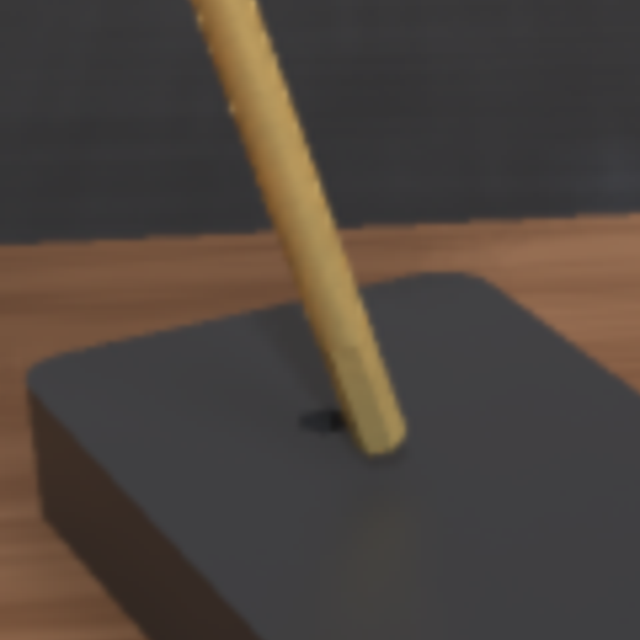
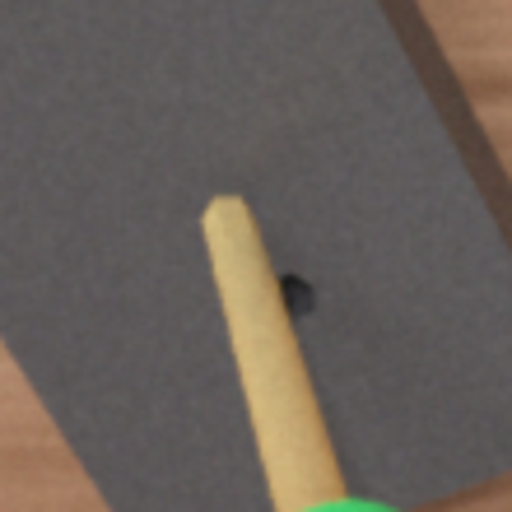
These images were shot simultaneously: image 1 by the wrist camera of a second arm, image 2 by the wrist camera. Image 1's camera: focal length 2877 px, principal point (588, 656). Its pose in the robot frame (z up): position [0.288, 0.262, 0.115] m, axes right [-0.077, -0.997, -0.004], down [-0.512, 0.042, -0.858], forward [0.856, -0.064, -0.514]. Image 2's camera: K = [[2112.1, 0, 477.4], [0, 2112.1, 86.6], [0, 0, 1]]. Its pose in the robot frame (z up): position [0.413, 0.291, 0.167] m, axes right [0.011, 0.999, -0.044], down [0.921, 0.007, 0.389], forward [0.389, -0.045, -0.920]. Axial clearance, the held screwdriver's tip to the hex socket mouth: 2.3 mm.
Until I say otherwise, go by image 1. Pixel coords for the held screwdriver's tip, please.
(381, 441)

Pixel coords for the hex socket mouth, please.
(326, 421)

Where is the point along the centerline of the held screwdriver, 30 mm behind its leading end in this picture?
(260, 105)

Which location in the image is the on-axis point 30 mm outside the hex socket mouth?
(306, 61)

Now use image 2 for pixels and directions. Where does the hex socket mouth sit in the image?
(290, 297)

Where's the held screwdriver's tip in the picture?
(228, 217)

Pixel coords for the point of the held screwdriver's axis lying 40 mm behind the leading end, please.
(287, 421)

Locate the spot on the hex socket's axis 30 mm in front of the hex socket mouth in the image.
(236, 501)

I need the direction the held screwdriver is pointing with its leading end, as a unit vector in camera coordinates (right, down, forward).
[-0.21, -0.27, 0.94]

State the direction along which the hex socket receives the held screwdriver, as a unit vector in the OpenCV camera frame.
[0.04, -0.39, 0.92]

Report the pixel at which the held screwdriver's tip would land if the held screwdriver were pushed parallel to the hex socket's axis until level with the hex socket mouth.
(232, 205)

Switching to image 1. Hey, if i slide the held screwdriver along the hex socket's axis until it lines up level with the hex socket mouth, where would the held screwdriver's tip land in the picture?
(383, 467)

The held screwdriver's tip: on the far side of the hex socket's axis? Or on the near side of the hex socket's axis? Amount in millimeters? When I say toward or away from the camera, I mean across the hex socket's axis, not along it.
Near side, 8.6 mm

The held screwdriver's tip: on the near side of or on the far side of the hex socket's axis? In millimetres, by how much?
Near side, 8.6 mm

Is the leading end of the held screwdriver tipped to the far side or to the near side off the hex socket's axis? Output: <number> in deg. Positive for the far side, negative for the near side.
6.9

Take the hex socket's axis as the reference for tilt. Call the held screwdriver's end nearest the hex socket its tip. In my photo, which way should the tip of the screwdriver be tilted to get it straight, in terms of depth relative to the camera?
Toward the camera

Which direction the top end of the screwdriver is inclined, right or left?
It is inclined to the left.

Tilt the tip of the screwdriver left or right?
Left

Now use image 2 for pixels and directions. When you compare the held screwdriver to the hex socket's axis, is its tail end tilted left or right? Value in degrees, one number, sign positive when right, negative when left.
11.6
